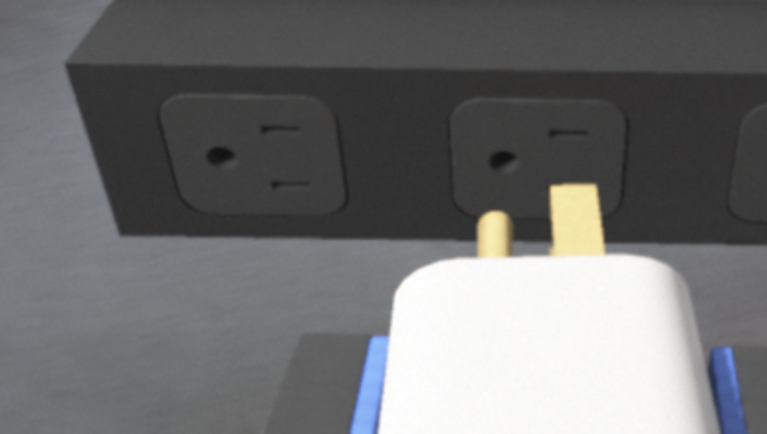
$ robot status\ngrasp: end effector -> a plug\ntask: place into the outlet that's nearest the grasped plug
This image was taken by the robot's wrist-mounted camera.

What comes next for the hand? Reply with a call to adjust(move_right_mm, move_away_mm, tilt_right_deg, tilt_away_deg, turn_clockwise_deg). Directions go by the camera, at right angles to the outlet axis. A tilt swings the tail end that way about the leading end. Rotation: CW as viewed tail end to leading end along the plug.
adjust(0.1, 9.7, -3, 0, 0)
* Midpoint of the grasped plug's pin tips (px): [536, 220]
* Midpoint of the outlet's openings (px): [538, 162]
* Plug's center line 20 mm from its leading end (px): [542, 340]
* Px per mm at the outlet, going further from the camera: 4.3
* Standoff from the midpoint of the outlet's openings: 22.3 mm
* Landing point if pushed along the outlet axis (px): [538, 118]
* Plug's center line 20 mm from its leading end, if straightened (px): [534, 340]
